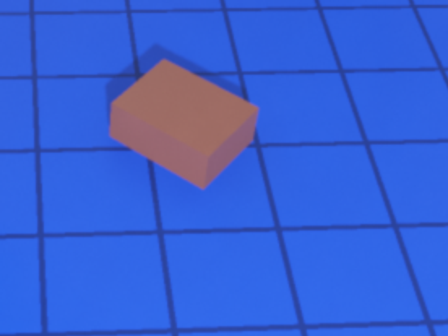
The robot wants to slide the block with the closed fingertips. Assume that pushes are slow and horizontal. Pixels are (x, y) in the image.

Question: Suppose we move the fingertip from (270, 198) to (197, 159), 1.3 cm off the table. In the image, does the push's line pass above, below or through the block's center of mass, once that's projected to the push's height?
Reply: Below it

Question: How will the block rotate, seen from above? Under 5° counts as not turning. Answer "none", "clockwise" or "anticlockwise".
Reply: clockwise
